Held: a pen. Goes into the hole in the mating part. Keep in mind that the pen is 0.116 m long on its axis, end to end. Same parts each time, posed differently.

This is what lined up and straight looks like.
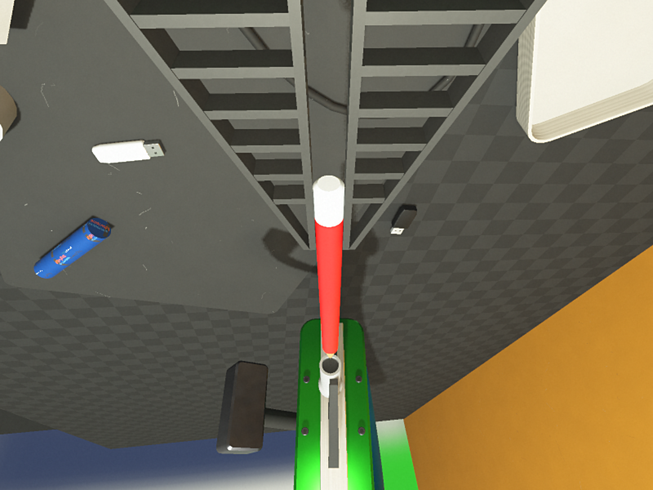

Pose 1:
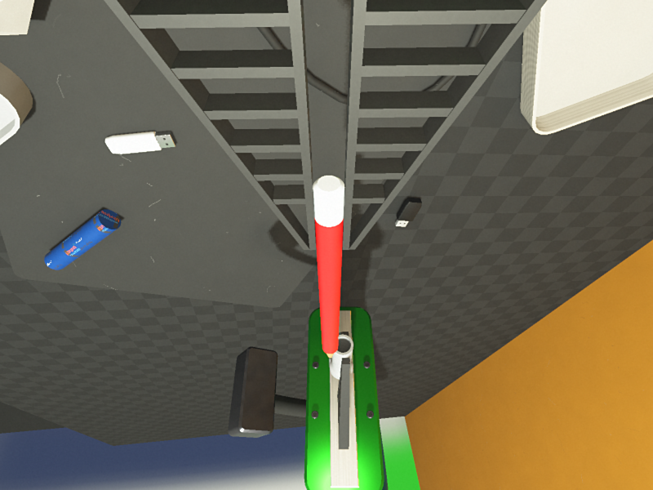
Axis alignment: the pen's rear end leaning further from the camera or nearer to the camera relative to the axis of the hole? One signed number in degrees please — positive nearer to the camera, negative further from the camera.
0
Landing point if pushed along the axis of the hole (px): [330, 364]

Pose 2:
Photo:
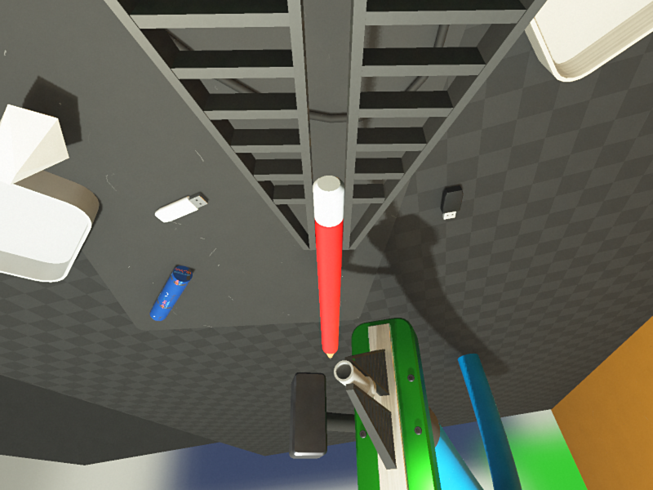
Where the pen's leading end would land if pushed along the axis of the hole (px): [344, 370]

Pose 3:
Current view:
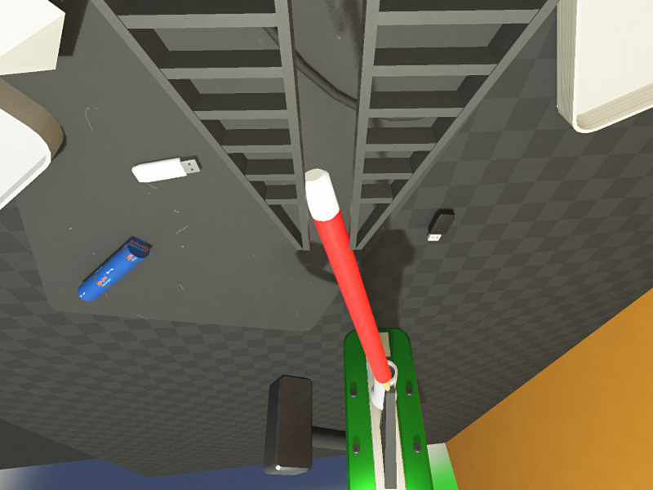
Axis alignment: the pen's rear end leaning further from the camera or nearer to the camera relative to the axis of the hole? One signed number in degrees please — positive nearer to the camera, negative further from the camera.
-5
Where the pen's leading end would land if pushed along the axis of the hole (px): [388, 394]

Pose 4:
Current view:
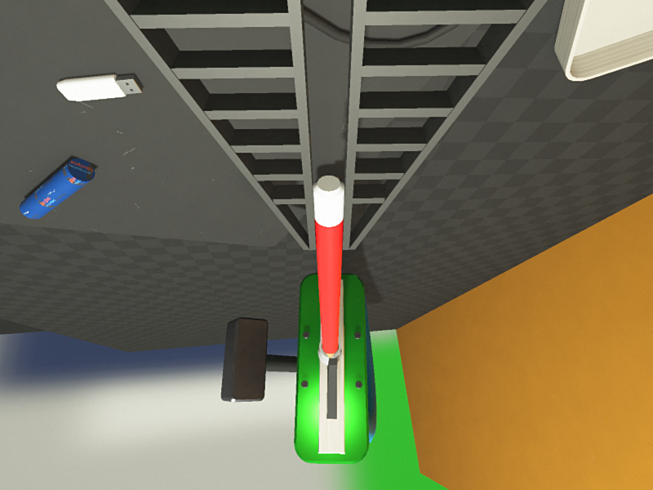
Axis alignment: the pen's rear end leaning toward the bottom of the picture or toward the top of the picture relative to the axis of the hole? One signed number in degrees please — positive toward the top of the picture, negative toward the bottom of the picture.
14
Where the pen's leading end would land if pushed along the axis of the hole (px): [330, 359]

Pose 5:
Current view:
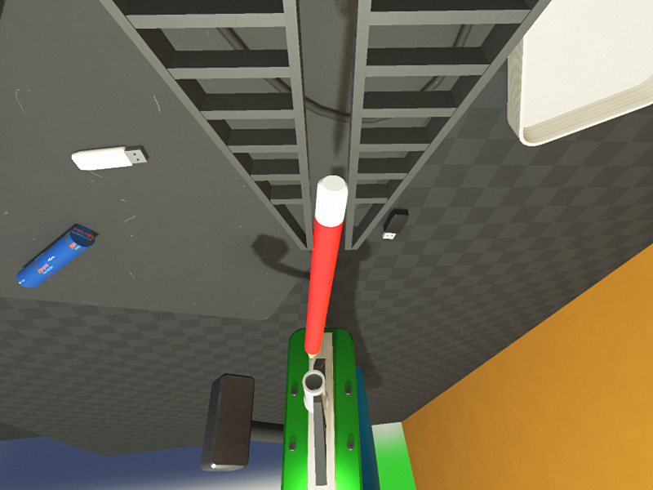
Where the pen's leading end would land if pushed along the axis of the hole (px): [311, 363]

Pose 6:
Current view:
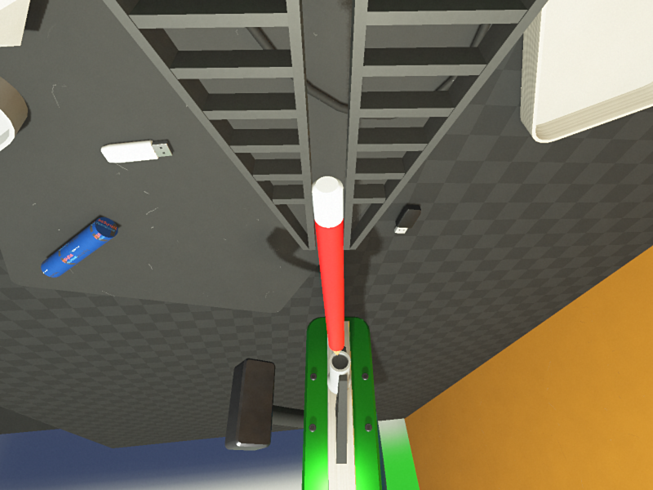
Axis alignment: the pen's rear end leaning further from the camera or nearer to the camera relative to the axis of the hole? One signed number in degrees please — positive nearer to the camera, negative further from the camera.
1
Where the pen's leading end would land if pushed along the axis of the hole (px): [336, 363]

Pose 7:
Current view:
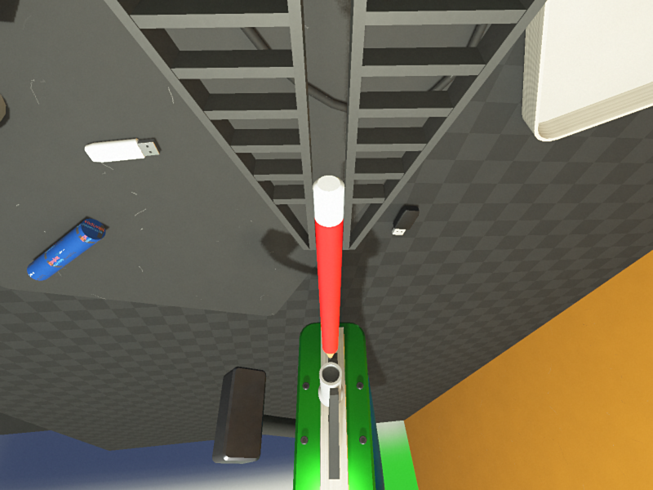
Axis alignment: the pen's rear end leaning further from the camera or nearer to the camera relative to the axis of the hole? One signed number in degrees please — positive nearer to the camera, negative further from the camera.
0
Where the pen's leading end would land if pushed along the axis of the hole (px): [330, 360]
